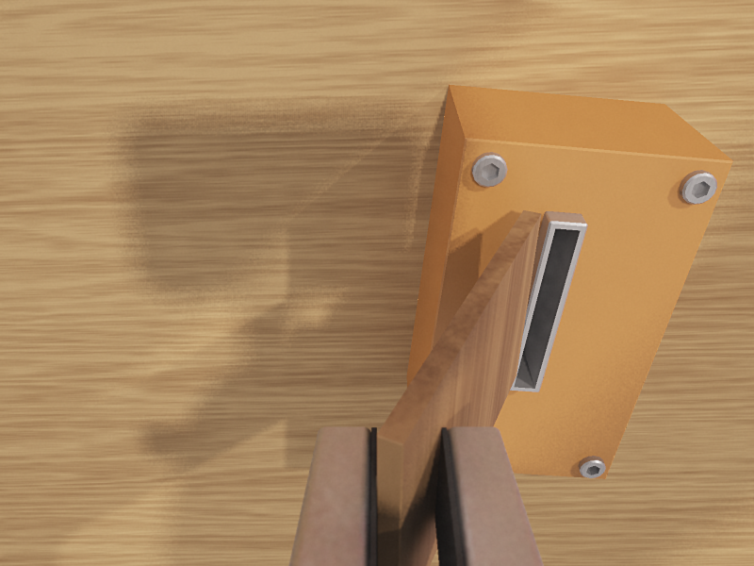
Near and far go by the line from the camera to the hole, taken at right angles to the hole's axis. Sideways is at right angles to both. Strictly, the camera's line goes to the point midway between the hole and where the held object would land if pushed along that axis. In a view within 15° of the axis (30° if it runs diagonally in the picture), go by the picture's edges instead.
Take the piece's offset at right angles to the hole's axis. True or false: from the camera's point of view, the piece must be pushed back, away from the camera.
True
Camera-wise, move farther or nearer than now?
Farther
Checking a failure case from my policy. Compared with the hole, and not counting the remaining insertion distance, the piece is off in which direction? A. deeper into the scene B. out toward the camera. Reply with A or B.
B
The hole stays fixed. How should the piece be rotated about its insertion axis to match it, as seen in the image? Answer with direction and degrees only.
clockwise 4.8 degrees
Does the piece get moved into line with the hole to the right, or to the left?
right
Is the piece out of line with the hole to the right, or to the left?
left
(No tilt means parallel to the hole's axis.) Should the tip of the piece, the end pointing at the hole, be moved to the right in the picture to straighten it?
No
